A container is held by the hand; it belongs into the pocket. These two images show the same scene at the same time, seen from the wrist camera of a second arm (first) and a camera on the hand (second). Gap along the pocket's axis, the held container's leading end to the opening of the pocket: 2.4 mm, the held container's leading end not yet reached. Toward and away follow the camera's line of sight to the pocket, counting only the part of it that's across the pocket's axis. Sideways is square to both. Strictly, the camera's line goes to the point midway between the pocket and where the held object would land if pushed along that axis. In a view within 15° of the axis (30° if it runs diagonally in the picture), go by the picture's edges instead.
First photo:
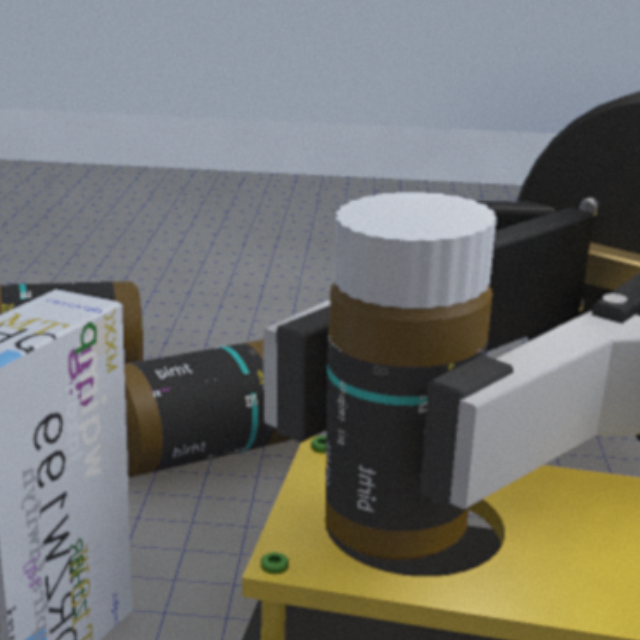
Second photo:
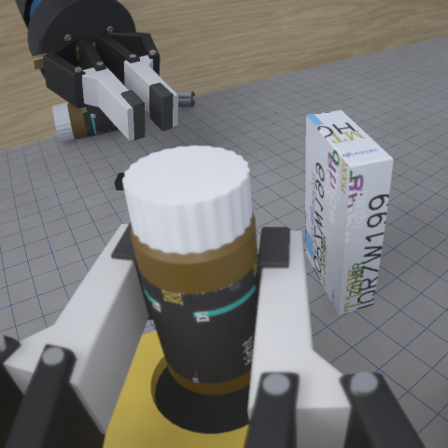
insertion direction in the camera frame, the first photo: [0.00, 0.80, 0.60]
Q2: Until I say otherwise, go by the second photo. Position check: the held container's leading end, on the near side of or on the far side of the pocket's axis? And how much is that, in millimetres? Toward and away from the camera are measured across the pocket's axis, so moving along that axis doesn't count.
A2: 6 mm to the far side
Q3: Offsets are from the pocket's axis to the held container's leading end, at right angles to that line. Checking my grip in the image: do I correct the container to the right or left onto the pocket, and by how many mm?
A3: Left, 3 mm
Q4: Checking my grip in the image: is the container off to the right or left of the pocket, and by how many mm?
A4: Right, 3 mm
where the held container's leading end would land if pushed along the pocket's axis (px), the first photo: (394, 535)
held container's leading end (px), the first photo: (395, 526)
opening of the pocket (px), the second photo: (213, 379)
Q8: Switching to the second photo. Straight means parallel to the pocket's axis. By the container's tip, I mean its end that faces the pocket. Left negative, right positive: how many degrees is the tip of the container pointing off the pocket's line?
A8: -2°
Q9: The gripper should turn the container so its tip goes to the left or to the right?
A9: So the tip goes to the right.
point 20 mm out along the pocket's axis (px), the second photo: (201, 338)
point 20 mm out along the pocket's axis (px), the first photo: (423, 443)
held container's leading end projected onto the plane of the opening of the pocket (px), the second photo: (217, 363)
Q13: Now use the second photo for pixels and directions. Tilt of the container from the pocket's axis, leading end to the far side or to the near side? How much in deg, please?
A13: 1° to the far side
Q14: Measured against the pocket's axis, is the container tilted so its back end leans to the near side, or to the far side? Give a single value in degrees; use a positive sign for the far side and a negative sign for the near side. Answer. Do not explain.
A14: -1
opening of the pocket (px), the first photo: (414, 523)
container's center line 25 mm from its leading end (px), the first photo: (401, 420)
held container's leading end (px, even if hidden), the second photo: (216, 359)
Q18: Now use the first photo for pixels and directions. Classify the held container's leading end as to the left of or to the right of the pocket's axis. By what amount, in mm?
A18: 4 mm left
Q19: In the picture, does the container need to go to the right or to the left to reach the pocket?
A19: It needs to go to the right.
